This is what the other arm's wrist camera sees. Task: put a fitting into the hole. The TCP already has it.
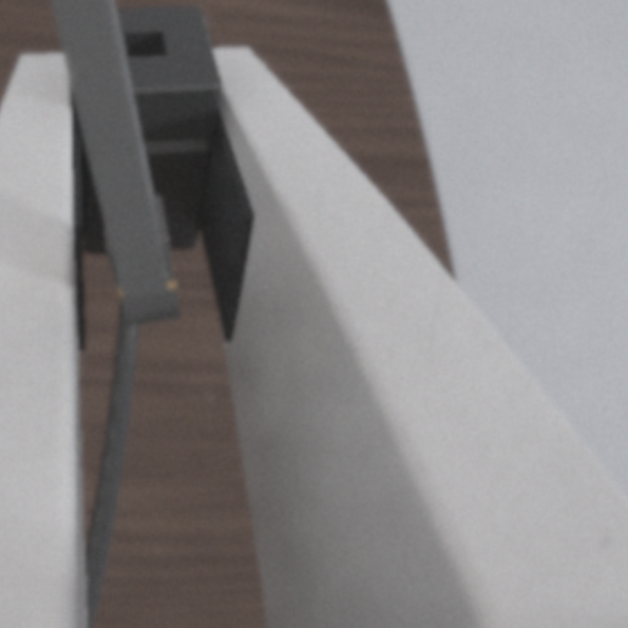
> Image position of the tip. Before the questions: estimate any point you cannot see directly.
[152, 301]
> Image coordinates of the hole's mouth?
[145, 44]
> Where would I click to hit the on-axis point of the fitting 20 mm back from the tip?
[104, 88]
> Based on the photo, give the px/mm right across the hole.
9.8
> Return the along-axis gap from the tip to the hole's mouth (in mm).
1.6 mm
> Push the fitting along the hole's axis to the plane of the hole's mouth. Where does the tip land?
[151, 313]
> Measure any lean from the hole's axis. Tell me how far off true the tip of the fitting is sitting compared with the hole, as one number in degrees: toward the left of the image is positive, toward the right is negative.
-9.6°
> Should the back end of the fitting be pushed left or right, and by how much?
Right, 9.6°
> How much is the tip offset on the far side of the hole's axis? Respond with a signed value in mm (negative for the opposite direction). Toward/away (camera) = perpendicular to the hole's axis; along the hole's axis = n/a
-30.9
